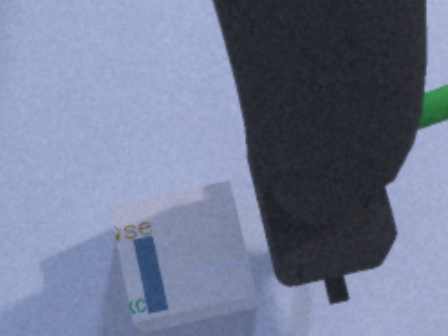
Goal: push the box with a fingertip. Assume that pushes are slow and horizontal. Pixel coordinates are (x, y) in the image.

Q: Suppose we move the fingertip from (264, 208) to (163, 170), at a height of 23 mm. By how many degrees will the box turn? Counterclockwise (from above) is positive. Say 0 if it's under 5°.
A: 38

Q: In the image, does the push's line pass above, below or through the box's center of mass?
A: Above it

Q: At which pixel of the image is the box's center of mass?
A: (184, 258)

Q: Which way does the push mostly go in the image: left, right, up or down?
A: left
